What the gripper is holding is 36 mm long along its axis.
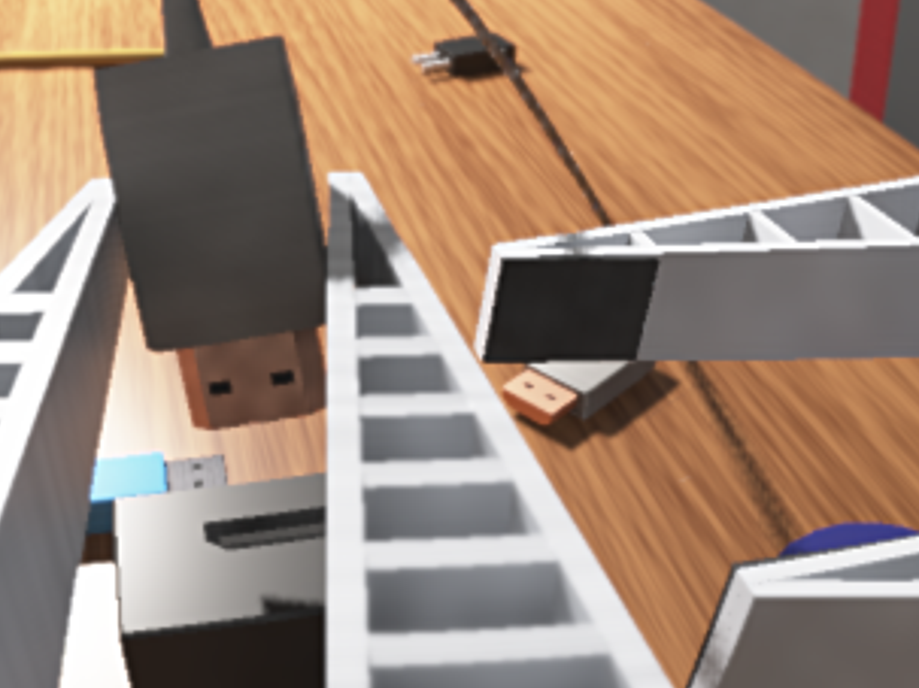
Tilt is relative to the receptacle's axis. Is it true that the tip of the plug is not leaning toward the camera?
No
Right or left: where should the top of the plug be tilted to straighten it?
right
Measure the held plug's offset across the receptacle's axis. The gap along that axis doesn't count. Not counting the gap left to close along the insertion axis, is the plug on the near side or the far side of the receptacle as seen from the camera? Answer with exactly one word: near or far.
far
